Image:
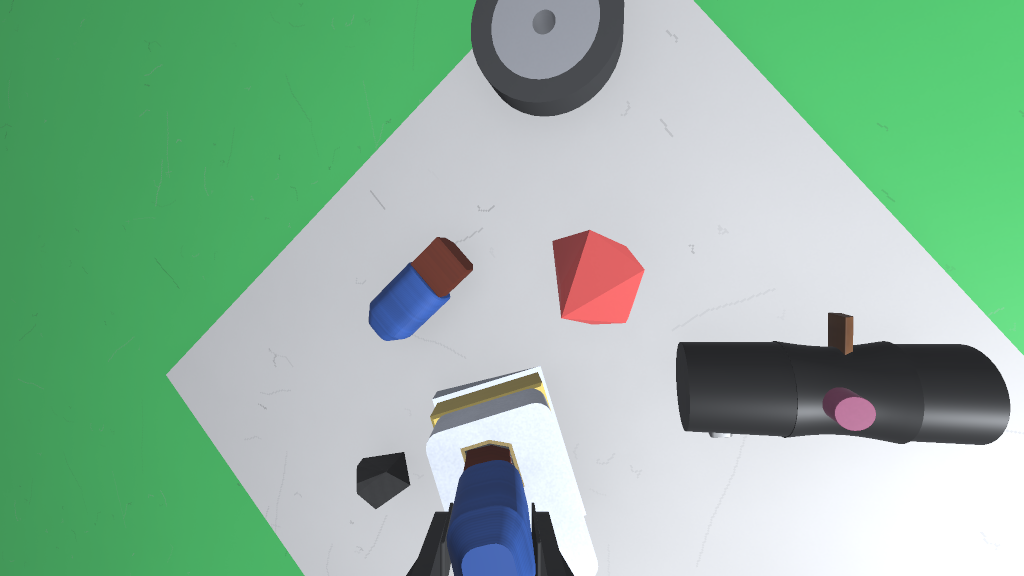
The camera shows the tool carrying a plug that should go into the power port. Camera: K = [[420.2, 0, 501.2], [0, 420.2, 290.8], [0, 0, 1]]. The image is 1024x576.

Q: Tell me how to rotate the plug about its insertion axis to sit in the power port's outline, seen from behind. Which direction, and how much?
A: Counterclockwise, 4 degrees
